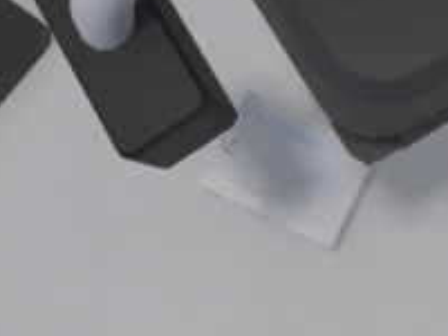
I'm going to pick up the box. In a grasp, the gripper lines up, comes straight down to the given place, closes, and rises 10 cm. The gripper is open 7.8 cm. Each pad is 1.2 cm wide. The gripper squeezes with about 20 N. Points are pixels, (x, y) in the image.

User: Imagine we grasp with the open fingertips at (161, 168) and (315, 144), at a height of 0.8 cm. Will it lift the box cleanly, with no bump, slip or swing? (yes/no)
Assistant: no
